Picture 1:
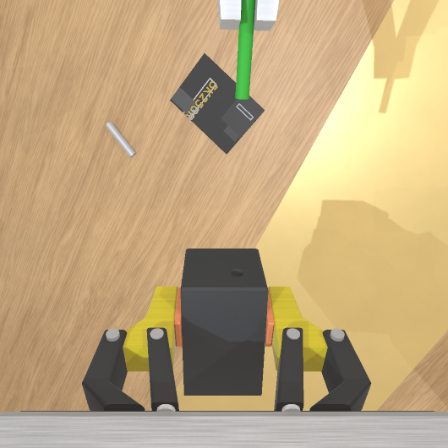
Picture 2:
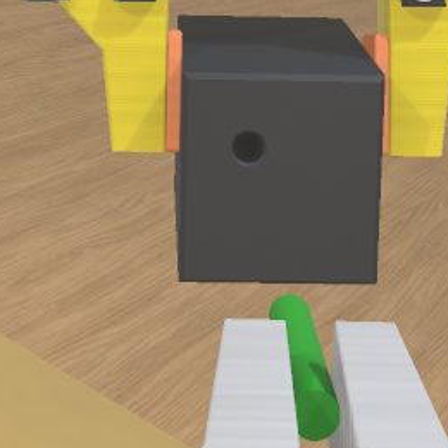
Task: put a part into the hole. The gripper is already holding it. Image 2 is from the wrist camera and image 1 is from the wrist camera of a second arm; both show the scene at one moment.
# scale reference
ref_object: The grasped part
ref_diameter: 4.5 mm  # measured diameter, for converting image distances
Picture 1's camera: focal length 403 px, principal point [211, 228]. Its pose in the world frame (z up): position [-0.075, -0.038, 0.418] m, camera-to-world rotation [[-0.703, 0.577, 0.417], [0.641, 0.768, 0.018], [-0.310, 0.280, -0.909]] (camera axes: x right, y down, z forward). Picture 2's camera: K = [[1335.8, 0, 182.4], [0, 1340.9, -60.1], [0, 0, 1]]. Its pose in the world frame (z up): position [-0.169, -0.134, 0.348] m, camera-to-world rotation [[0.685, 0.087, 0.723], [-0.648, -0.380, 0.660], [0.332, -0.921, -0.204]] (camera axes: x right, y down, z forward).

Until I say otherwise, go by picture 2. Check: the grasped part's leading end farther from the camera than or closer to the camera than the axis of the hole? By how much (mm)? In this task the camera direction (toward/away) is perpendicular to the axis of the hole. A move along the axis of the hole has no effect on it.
0.1 mm farther
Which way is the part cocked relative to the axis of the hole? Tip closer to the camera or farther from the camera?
Farther
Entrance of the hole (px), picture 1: [237, 272]
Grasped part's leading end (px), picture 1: [242, 98]
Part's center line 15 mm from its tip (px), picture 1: [245, 47]
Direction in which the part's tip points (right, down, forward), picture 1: [-0.02, 0.88, 0.48]
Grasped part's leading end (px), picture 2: [289, 314]
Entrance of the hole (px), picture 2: [248, 148]
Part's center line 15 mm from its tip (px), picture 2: [301, 361]
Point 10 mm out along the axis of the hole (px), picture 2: [253, 167]
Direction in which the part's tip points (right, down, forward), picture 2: [0.00, -0.02, 1.00]
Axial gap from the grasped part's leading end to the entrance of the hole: 64.2 mm
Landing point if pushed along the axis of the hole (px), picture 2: [248, 149]
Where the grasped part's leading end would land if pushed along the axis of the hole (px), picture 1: [237, 272]
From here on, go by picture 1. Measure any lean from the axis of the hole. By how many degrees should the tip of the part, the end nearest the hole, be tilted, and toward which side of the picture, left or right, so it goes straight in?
2° to the right
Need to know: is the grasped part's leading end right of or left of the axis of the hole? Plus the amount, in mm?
0.0 mm
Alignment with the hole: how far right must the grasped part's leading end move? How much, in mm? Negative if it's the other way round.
0.0
